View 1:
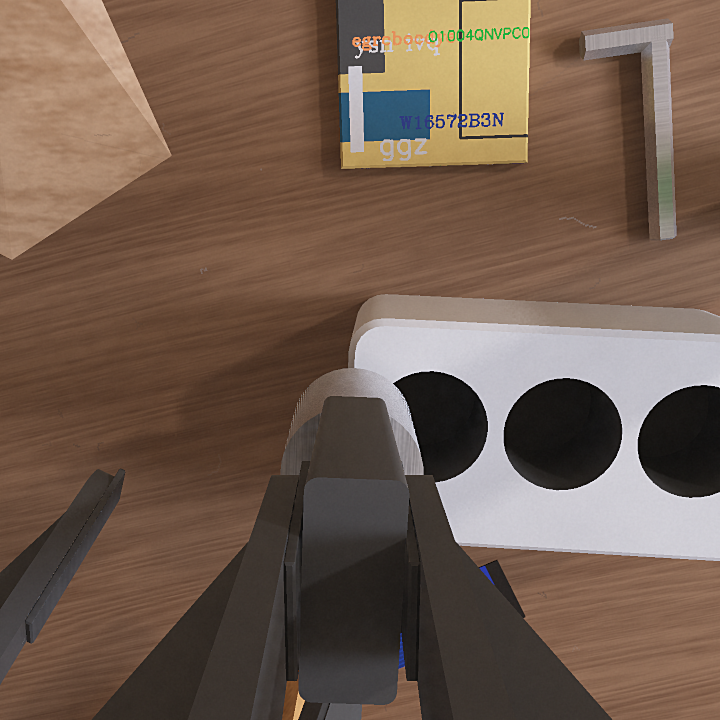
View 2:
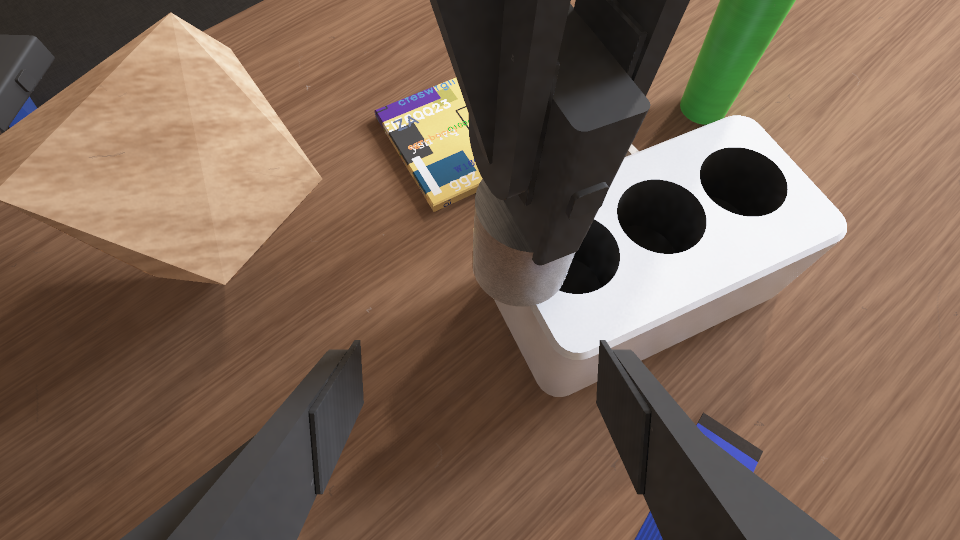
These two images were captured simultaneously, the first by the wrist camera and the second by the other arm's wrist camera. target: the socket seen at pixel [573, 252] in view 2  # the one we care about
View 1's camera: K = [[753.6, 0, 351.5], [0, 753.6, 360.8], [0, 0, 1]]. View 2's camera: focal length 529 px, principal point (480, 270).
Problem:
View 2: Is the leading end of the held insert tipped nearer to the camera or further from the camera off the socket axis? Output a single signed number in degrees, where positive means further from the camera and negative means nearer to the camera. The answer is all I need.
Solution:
-1
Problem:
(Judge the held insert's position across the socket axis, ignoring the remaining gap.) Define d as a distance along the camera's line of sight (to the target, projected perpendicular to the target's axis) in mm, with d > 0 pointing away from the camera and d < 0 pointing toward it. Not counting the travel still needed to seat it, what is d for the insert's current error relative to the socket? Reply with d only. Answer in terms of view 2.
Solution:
-9.6
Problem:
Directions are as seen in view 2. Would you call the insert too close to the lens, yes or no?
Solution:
Yes
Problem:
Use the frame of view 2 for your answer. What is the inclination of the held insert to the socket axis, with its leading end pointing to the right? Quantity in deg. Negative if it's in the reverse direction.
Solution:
-2
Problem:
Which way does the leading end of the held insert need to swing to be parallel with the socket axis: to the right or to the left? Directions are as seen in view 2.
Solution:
Right
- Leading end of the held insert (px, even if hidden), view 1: (352, 423)
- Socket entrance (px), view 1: (429, 427)
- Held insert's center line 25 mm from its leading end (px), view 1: (352, 465)
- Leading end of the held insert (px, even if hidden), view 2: (519, 265)
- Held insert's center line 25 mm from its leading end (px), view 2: (529, 213)
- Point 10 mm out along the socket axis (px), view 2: (579, 234)
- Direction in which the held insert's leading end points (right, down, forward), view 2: [-0.03, 0.47, 0.88]
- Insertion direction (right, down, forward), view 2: [0.01, 0.46, 0.89]
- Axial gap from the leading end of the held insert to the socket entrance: 0.0038 m
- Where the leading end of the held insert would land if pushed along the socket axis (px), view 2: (518, 271)
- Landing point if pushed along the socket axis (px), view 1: (352, 418)
